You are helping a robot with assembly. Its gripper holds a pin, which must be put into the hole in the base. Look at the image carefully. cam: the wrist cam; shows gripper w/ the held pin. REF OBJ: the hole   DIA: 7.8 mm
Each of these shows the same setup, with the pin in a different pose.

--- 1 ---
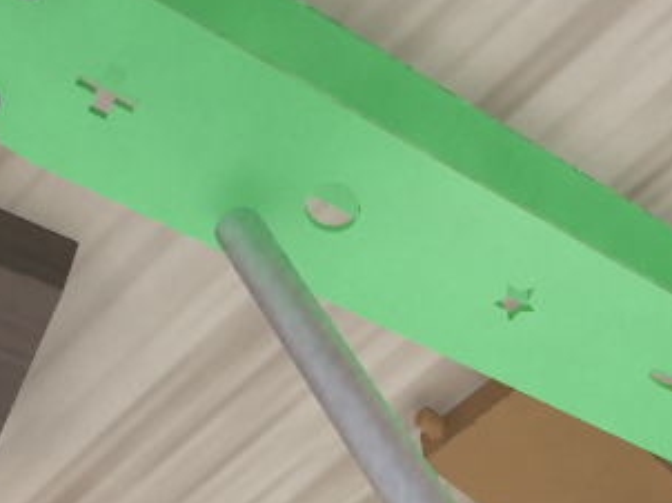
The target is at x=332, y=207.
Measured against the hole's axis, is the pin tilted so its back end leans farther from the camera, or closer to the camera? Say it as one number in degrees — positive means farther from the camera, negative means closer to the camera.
9

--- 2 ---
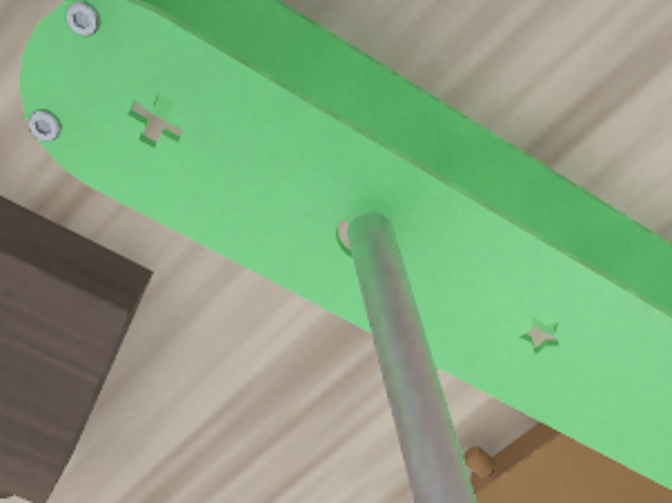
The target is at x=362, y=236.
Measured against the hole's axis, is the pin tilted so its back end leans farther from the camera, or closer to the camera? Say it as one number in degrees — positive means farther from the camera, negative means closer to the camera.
7
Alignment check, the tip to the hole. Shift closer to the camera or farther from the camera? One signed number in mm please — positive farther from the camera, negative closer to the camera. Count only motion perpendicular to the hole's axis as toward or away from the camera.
2.2

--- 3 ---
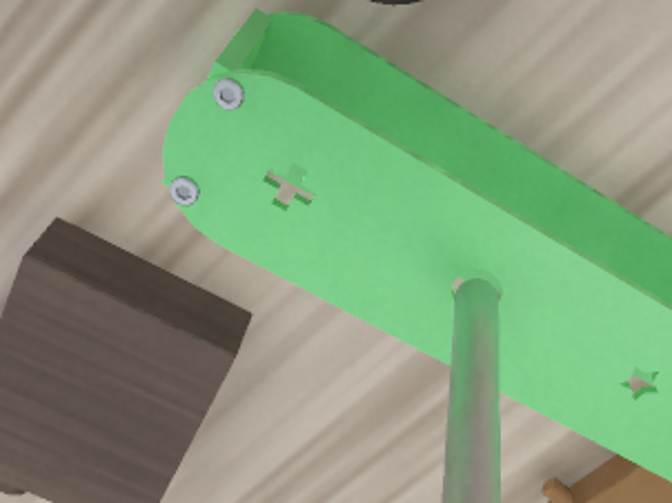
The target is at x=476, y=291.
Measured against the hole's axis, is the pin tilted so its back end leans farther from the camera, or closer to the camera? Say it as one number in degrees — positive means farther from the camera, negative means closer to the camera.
0
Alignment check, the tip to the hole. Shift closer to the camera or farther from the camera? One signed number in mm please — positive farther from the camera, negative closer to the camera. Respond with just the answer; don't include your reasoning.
0.0

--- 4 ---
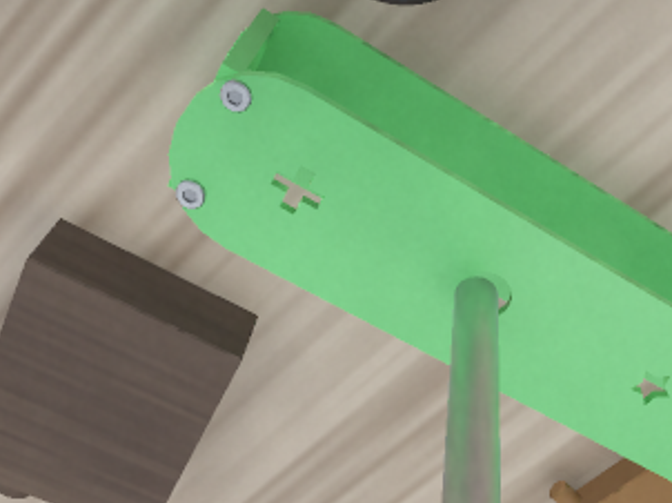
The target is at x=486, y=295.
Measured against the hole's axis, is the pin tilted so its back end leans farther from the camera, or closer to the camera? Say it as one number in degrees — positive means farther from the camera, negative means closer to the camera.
0
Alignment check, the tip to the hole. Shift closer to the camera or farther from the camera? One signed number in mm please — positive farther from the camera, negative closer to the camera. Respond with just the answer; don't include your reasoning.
-0.1

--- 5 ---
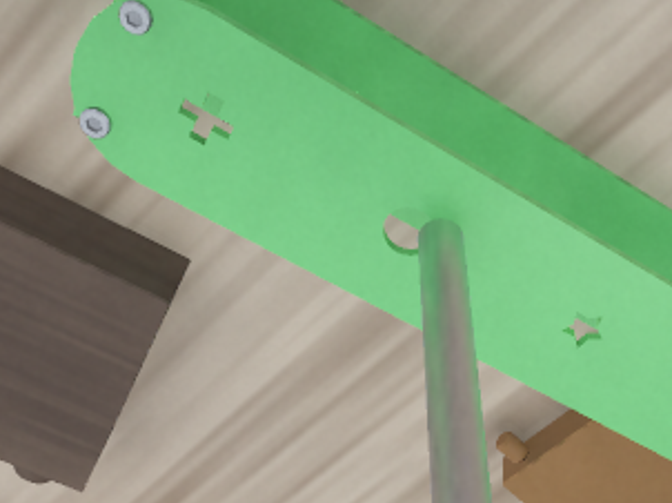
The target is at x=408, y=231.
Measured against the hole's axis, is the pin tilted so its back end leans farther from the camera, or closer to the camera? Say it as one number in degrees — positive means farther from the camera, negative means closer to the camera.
7

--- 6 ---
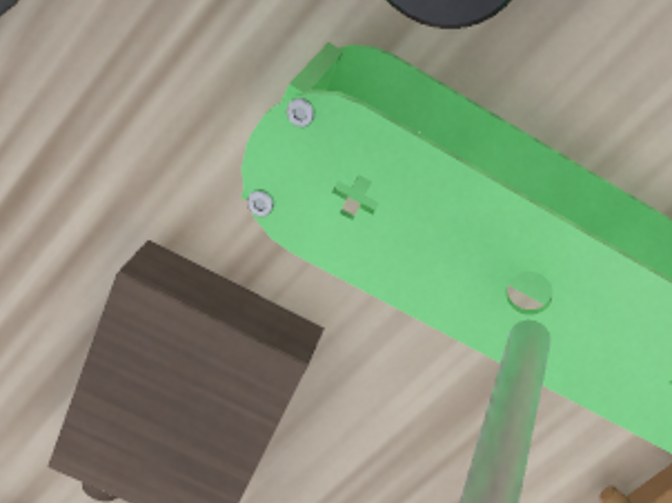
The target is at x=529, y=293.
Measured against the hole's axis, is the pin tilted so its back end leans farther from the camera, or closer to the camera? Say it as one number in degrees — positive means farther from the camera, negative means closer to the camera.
-3
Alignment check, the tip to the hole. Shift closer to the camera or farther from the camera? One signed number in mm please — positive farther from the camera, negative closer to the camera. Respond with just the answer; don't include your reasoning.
-2.5
